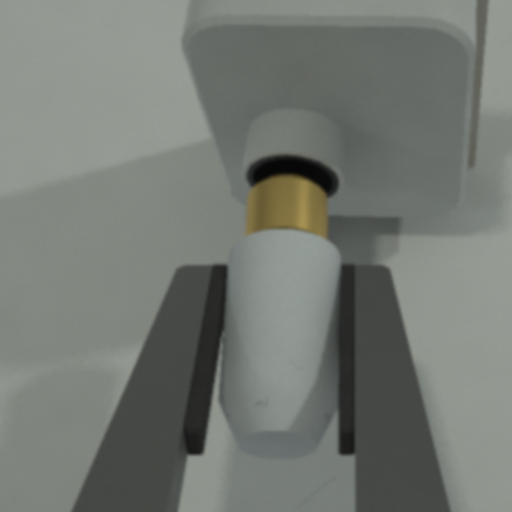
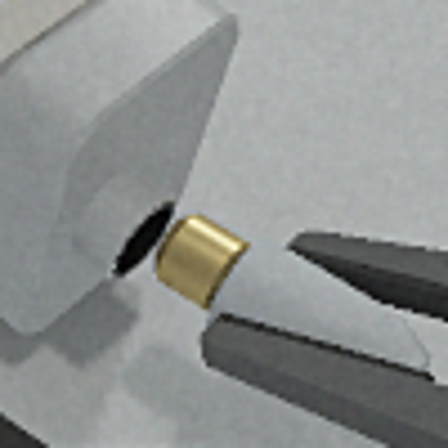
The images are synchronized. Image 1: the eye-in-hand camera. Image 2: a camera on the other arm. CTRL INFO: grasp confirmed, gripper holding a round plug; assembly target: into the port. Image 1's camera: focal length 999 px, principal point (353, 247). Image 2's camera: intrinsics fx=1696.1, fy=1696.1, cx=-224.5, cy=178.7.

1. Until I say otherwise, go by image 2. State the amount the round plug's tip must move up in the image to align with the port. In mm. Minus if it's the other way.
-2.6
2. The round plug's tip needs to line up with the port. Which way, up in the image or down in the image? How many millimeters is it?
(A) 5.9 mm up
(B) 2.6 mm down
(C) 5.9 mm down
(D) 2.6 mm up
B
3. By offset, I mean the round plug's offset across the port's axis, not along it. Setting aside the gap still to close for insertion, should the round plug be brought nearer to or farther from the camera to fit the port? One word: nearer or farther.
farther
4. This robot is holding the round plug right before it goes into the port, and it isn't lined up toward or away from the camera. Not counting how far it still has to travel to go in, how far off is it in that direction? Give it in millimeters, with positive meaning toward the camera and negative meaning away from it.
+3.2 mm
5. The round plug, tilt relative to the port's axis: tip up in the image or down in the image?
down
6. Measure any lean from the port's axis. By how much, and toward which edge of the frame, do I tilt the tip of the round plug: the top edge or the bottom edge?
5° toward the top edge
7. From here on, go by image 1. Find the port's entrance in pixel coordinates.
(292, 180)
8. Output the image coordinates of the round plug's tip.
(287, 190)
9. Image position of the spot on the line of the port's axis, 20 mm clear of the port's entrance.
(281, 279)
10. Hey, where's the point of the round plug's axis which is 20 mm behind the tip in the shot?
(283, 290)
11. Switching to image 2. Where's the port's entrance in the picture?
(143, 240)
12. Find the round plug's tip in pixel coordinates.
(169, 241)
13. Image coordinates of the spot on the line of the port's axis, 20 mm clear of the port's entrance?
(233, 308)
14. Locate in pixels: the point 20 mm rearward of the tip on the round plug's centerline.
(268, 301)
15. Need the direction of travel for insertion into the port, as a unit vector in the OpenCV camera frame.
[-0.69, -0.58, 0.44]
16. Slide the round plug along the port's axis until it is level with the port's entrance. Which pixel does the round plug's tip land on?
(148, 225)
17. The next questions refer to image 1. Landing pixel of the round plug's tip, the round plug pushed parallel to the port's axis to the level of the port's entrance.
(290, 168)
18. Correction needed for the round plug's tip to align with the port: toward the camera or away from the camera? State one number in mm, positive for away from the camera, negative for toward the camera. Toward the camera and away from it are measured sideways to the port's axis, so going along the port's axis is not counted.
4.1
